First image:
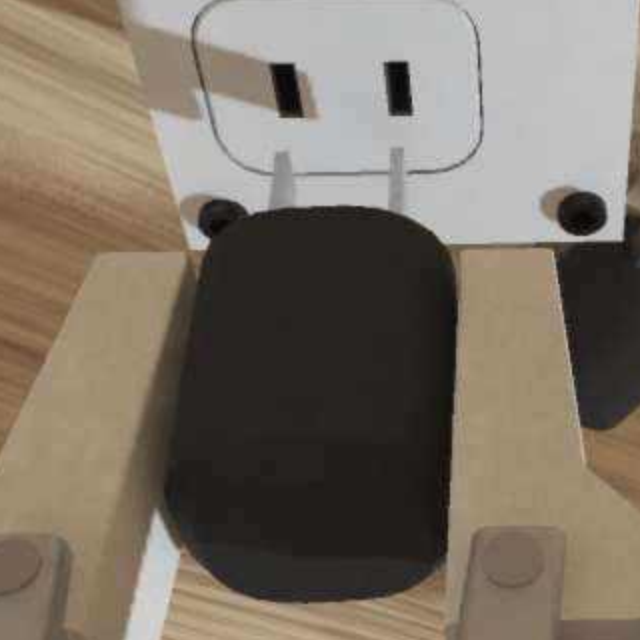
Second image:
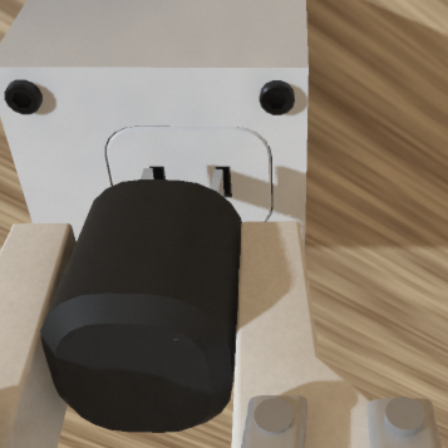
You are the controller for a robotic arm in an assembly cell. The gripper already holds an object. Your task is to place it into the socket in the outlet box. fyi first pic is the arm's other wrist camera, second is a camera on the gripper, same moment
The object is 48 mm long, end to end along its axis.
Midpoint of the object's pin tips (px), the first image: [343, 167]
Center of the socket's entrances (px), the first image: [342, 90]
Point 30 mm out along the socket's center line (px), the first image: [317, 276]
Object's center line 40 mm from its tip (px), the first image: [322, 468]
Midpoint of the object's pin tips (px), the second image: [184, 182]
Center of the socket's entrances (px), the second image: [191, 182]
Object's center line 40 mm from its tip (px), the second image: [146, 338]
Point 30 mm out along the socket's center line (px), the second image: [173, 291]
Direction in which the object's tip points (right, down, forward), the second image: [0.02, -0.63, 0.78]
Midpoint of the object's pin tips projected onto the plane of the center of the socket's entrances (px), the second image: [188, 159]
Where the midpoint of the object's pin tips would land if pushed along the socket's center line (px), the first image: [348, 127]

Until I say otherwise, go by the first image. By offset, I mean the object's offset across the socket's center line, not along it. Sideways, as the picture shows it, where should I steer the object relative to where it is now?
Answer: Further left

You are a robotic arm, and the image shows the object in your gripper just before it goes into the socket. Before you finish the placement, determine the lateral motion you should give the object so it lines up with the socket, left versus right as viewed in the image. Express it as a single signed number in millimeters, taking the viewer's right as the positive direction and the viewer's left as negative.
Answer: -1.1 mm

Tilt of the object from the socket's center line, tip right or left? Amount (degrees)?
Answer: Left, 2.2°

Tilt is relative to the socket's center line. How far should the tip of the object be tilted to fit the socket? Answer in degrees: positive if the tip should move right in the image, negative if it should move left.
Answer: +2.2°

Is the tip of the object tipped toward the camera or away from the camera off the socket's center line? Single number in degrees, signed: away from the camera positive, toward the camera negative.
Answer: -2.8

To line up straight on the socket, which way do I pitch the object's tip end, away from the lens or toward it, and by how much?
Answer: Away from the lens, 2.8°

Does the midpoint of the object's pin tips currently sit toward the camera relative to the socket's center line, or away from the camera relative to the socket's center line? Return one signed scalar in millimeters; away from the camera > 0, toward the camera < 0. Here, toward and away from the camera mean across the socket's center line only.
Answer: 5.3

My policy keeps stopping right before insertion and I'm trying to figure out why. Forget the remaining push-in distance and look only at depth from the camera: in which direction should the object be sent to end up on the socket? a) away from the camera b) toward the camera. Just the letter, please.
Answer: b

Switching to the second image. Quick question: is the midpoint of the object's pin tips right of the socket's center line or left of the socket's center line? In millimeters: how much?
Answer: Left, 1.2 mm

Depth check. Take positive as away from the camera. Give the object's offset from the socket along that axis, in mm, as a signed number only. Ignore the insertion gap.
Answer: -5.3

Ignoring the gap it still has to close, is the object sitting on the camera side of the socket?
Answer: Yes
